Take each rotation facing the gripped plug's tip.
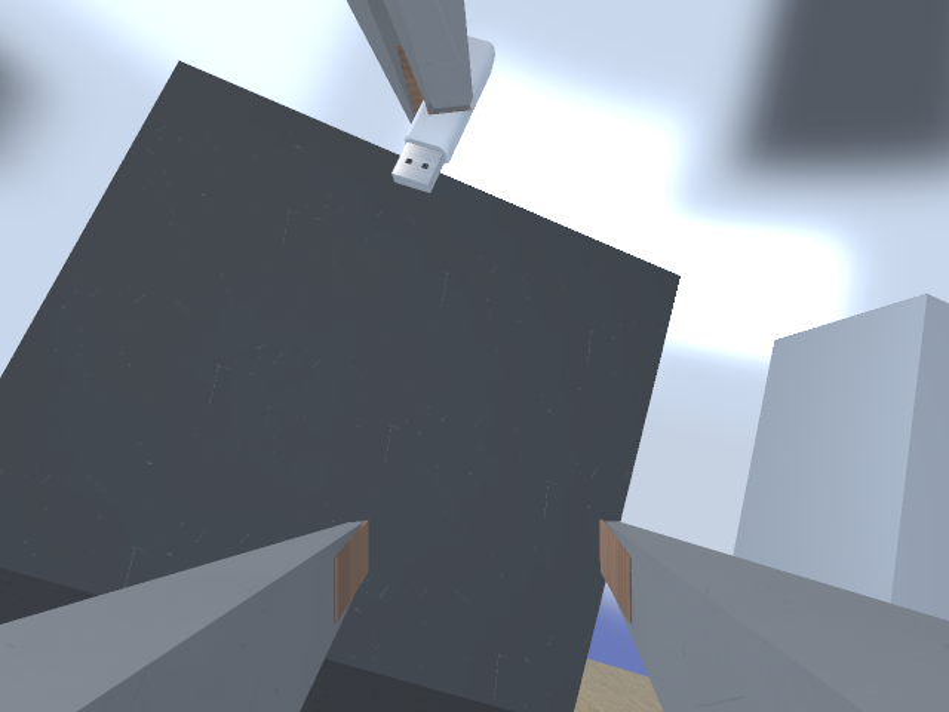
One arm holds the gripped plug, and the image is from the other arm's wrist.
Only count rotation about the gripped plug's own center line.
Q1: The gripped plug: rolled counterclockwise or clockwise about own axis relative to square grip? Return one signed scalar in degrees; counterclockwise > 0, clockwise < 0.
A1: 21
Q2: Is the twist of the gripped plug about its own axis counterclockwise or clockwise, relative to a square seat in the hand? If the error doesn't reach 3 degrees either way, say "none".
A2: Counterclockwise
